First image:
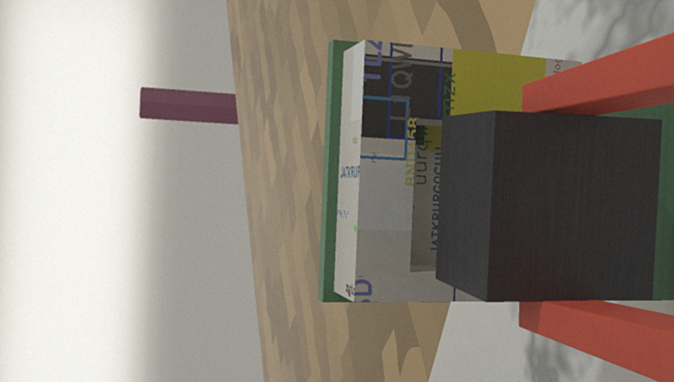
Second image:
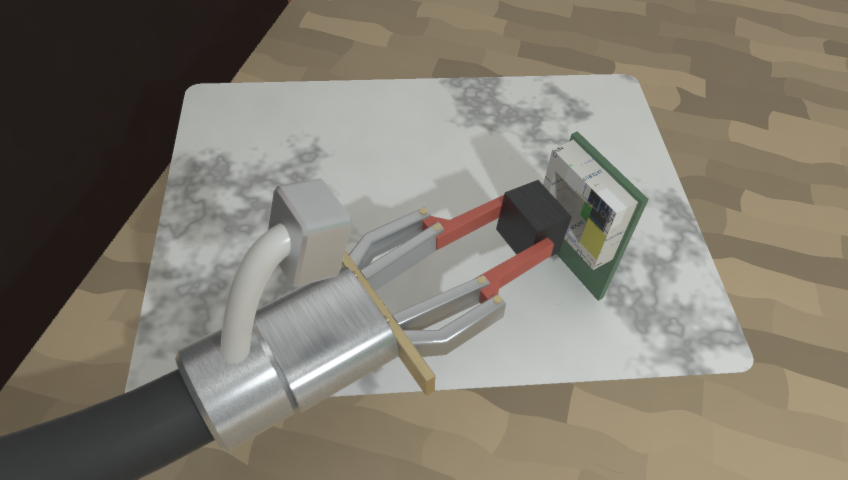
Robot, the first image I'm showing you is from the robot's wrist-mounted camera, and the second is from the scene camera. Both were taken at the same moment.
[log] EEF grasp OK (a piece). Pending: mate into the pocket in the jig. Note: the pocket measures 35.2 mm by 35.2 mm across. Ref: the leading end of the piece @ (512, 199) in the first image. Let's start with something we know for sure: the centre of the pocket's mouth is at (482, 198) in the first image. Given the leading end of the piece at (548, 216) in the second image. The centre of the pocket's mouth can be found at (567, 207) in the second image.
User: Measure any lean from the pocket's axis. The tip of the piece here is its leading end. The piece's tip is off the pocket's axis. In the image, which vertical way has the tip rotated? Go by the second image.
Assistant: Down
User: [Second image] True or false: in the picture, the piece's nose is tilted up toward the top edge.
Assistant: False
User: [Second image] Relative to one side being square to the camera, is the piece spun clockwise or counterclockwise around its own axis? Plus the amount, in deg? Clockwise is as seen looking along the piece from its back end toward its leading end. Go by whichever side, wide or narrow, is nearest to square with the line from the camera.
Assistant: 32° counterclockwise
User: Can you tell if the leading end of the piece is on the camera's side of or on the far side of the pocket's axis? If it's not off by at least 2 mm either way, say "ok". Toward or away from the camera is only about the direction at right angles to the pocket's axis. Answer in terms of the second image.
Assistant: ok
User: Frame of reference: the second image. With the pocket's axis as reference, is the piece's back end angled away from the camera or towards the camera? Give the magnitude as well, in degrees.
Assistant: 1° towards
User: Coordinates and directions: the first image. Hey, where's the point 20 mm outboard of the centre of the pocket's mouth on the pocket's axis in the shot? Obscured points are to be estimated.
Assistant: (527, 200)
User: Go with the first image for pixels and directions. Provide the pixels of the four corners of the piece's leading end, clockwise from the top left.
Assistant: (442, 116), (587, 124), (579, 278), (435, 278)
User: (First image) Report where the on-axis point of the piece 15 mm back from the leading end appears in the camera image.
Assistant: (548, 204)
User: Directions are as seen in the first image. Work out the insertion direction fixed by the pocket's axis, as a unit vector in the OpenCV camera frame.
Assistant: [-0.29, -0.02, 0.96]
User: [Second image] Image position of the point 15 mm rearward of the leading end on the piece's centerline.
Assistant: (529, 224)
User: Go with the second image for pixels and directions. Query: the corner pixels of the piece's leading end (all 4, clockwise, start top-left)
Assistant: (538, 179), (572, 217), (559, 253), (527, 216)
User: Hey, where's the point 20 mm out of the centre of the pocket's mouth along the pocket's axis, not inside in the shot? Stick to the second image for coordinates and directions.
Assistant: (542, 220)
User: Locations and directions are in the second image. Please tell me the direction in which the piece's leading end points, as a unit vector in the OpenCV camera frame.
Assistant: [0.87, -0.34, 0.36]
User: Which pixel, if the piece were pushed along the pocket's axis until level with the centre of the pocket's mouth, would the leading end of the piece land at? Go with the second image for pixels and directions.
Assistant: (567, 207)
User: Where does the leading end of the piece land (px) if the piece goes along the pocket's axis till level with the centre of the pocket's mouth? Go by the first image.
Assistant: (481, 198)
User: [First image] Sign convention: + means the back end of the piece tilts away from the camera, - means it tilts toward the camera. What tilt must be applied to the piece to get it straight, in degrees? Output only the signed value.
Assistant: +3
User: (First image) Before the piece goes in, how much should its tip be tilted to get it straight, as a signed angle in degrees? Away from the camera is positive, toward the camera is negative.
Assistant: -3°
